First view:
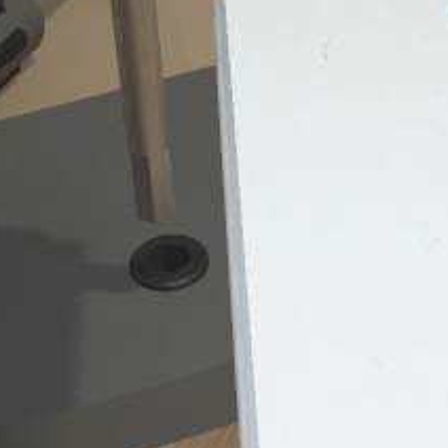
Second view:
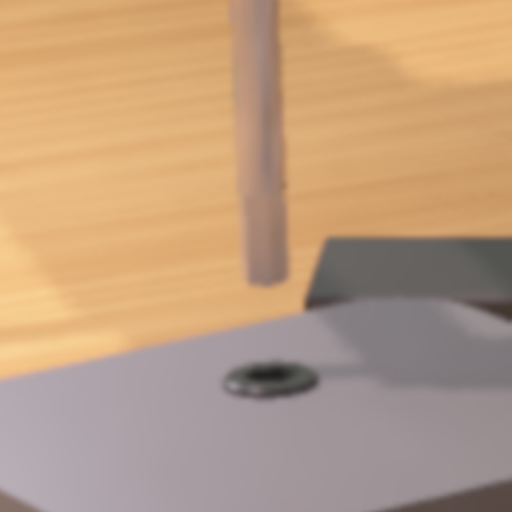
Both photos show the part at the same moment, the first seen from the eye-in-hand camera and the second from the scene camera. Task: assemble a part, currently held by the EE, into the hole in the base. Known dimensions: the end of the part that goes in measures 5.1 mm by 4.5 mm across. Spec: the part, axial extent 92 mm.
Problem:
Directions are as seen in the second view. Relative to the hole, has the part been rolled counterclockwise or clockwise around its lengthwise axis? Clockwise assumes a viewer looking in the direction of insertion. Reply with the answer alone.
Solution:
Clockwise
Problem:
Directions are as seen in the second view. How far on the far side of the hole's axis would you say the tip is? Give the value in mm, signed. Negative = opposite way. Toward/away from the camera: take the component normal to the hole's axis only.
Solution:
+3
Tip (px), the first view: (156, 212)
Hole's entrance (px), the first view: (168, 257)
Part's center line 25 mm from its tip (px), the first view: (136, 32)
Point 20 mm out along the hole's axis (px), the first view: (153, 120)
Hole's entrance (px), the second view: (270, 374)
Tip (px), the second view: (265, 281)
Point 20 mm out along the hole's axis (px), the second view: (262, 190)
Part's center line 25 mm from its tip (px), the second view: (255, 49)
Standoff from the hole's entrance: 9 mm
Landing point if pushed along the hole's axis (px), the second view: (269, 365)
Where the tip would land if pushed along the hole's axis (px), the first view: (162, 275)
